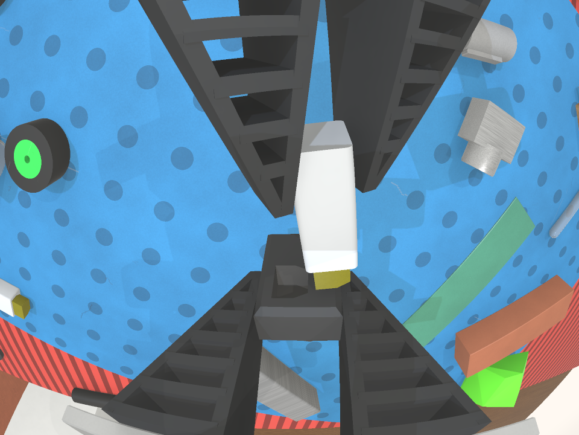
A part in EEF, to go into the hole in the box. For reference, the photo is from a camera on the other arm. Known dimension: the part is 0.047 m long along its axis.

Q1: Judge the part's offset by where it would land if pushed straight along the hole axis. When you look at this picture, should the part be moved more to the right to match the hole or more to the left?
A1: left

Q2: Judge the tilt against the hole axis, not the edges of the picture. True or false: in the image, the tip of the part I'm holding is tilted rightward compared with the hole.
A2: True

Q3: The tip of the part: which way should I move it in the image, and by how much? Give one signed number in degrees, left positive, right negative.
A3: 6°

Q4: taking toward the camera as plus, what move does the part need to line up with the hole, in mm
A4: +2 mm

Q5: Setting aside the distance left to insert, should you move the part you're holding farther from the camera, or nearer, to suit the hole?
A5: Nearer
